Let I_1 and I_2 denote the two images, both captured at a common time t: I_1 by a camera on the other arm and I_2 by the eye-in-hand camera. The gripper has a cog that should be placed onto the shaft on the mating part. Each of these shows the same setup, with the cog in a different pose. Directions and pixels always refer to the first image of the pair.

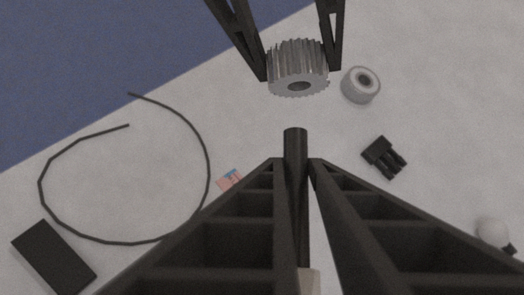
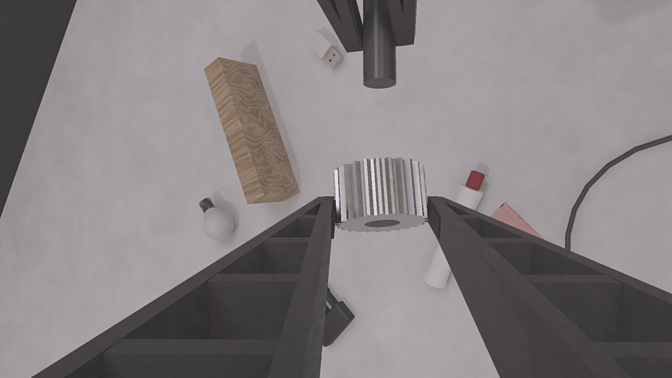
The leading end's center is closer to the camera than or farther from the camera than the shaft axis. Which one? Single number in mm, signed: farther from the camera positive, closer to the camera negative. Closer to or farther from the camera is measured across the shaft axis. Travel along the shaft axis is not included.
6

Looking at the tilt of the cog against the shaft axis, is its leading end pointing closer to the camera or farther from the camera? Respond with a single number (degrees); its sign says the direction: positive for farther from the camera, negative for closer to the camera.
7

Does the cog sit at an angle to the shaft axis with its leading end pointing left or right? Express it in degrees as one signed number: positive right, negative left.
5

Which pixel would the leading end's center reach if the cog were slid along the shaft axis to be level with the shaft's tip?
(299, 138)

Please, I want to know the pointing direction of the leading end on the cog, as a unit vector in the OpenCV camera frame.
[0.07, 0.96, -0.26]

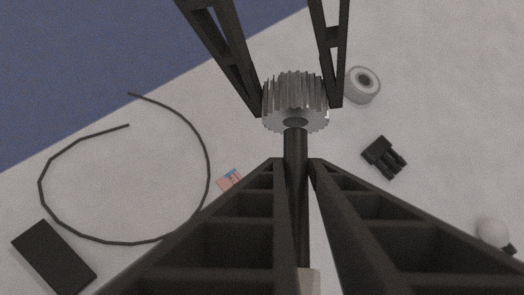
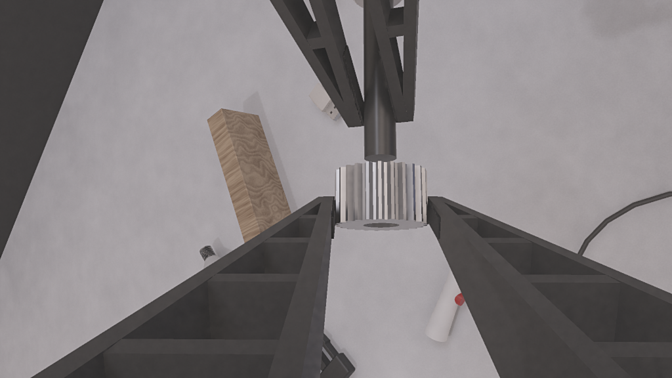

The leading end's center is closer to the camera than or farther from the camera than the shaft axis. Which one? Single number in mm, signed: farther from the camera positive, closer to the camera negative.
0

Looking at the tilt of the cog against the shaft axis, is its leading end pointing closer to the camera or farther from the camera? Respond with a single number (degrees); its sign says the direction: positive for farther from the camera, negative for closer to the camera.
0

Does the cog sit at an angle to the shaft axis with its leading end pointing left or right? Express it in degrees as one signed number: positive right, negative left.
0

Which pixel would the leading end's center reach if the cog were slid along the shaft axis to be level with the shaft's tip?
(295, 132)

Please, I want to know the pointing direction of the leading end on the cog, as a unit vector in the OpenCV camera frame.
[-0.02, 0.93, -0.37]

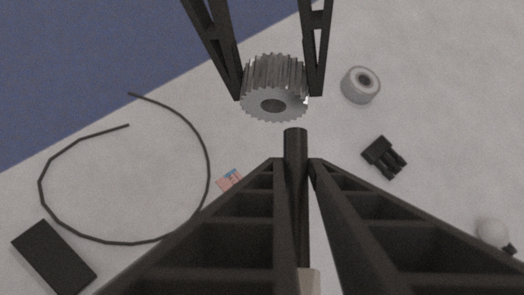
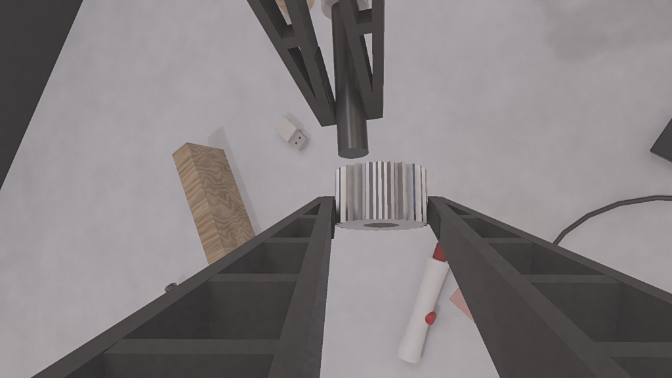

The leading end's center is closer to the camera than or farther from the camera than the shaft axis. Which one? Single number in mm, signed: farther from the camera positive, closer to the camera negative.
-5

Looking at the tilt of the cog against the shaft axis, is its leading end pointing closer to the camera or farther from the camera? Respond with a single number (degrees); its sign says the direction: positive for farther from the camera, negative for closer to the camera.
-4

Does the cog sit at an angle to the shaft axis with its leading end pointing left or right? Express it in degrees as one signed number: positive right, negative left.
-4

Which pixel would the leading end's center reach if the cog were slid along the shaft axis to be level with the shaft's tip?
(273, 126)

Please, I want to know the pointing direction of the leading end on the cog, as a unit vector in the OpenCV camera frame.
[-0.09, 0.89, -0.44]

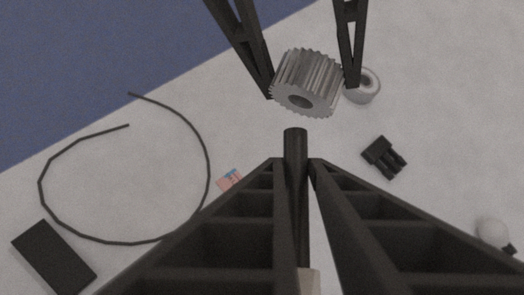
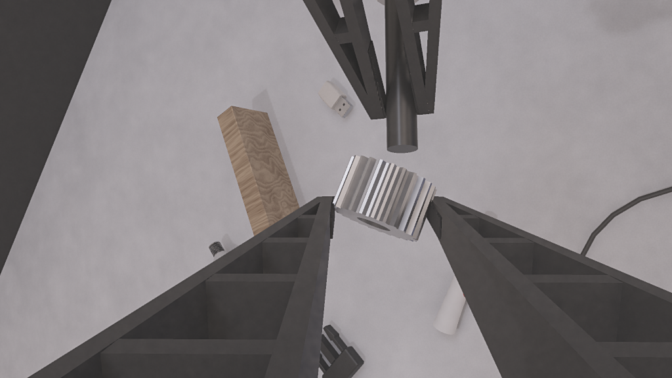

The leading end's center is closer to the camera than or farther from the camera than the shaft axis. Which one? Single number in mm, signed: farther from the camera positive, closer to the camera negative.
-7

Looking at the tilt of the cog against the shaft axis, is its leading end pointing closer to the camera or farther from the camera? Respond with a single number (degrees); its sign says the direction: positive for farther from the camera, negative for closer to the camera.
4

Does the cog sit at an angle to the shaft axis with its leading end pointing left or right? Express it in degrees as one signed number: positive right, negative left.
-21

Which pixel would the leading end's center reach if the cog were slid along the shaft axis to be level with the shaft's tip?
(300, 124)

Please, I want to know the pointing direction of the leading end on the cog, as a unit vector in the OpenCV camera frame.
[-0.38, 0.89, -0.26]

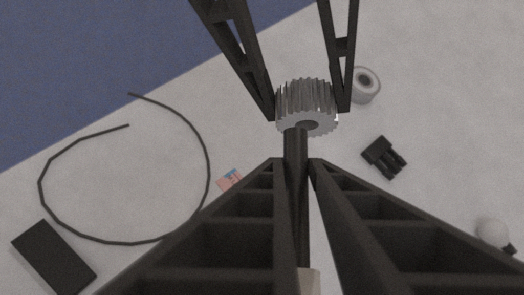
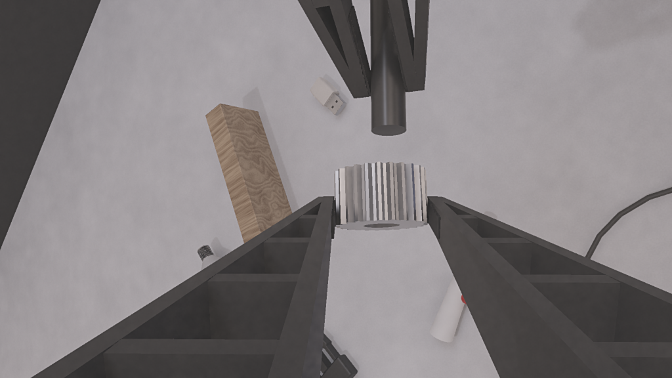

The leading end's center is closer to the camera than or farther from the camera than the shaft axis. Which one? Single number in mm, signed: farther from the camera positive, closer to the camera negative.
12

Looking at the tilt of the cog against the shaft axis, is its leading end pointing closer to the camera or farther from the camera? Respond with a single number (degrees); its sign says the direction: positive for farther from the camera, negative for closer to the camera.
-2

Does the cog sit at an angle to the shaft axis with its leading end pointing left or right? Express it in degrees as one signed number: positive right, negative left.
1

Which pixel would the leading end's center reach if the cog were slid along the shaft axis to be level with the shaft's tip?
(307, 143)

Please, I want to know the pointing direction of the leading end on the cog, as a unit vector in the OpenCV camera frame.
[-0.01, 0.92, -0.40]

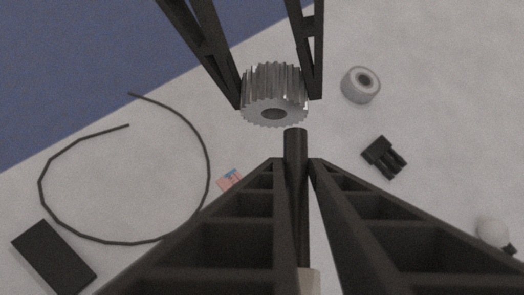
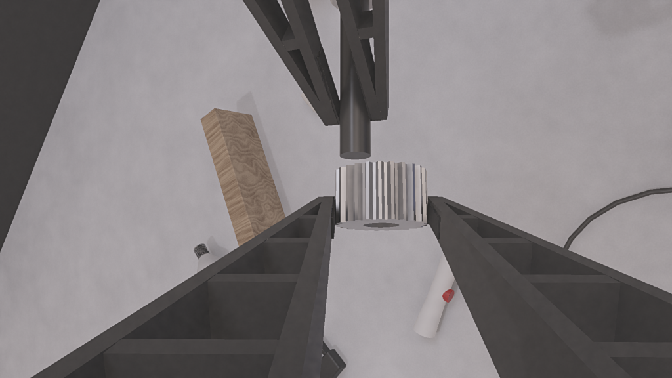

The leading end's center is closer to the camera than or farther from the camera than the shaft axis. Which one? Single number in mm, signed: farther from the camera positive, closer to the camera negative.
-3

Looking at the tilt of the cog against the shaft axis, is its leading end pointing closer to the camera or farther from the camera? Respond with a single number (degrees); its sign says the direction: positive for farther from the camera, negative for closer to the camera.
0

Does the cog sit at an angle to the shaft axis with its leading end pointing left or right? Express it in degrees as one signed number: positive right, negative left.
0

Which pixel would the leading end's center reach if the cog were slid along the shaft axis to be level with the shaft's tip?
(273, 128)

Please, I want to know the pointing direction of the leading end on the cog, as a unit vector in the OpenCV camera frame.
[-0.02, 0.93, -0.37]
